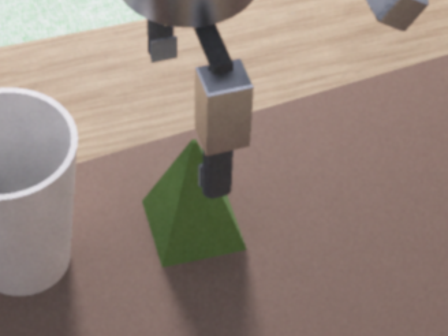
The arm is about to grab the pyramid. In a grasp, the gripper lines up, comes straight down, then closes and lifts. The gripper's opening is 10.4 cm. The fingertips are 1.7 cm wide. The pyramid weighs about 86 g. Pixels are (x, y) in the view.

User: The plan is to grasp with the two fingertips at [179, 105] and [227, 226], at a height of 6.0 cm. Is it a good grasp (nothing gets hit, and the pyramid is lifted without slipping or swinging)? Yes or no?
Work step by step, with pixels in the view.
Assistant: Way in: clear.
The fingers overlap it by 2.3 cm from their tips.
Width at the pads: 1.7 cm
Once gripped, the pads press on it about 20° from head-on.
Weight: about 86 g
Center of mass: [193, 204], 0.3 cm horizontally from the middle of where it's gripped
The pads can hold that.
Answer: Yes
